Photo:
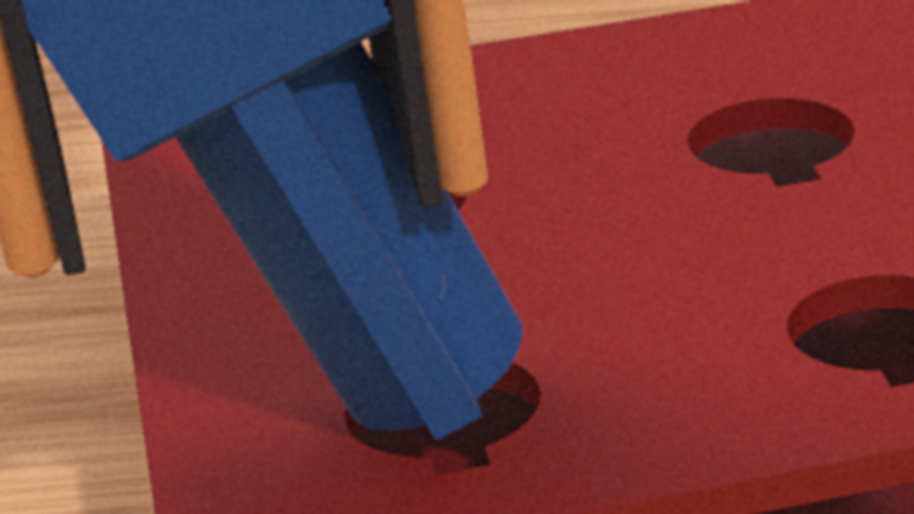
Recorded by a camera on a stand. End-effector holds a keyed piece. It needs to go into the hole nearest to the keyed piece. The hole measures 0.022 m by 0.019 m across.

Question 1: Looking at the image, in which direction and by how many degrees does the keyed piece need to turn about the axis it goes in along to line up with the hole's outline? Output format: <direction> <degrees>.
clockwise 2
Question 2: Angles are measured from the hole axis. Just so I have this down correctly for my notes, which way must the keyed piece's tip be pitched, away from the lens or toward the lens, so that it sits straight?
Toward
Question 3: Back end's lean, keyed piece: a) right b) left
b
